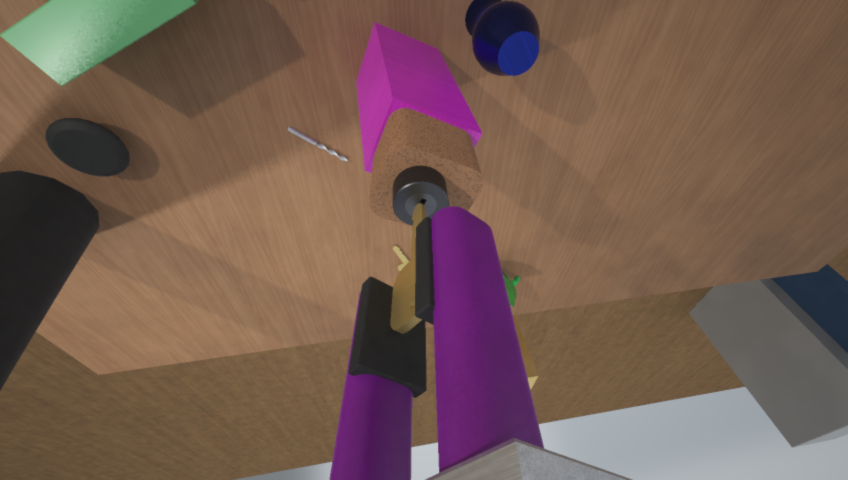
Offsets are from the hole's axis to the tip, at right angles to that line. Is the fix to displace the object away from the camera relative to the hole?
Yes
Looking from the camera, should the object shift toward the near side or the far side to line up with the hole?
Far side
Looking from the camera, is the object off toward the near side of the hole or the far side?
Near side
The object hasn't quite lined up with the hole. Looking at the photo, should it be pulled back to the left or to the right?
It should be pulled back to the right.
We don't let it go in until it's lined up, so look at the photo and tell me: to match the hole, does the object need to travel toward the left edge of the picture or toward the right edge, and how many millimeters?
Toward the right edge, 1.1 mm
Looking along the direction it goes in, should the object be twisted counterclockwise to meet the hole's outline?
Yes.
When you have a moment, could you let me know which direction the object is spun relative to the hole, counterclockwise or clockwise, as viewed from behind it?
Clockwise
